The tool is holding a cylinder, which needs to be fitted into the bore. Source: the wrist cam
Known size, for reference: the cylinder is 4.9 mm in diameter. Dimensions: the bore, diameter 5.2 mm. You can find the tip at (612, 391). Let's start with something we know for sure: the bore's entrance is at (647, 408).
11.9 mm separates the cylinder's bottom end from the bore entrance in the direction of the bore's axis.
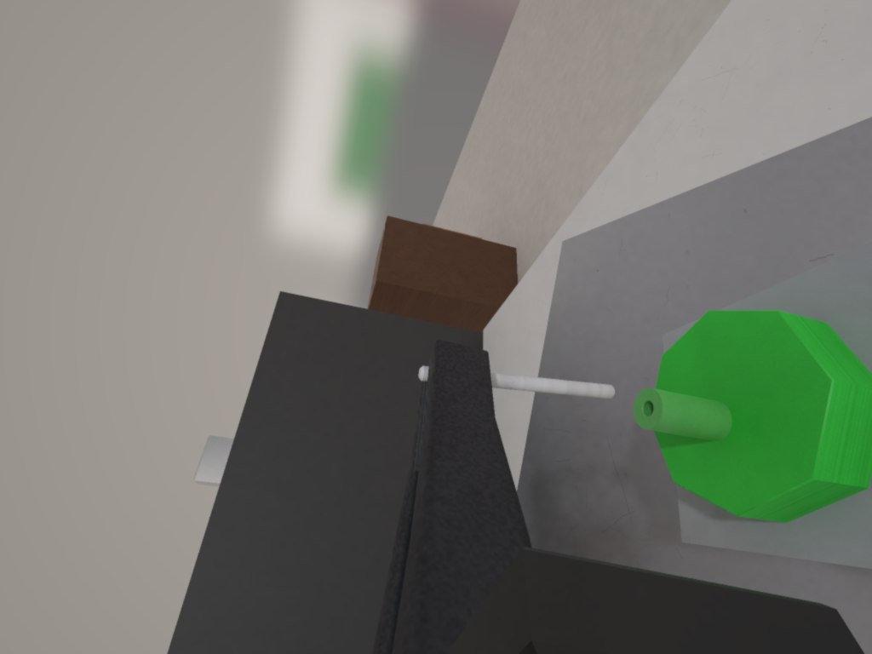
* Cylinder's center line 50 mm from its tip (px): (477, 378)
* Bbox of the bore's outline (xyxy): [642, 401, 652, 415]
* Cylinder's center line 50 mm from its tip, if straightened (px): (479, 366)
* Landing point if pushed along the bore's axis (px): (641, 397)
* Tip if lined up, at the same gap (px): (617, 402)

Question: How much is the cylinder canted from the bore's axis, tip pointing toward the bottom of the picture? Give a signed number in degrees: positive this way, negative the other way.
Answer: -4

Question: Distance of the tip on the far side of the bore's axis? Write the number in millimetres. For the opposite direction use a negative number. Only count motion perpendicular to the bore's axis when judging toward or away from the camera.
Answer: 3.9

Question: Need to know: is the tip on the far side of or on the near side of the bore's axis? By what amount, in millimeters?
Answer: Far side, 3.9 mm
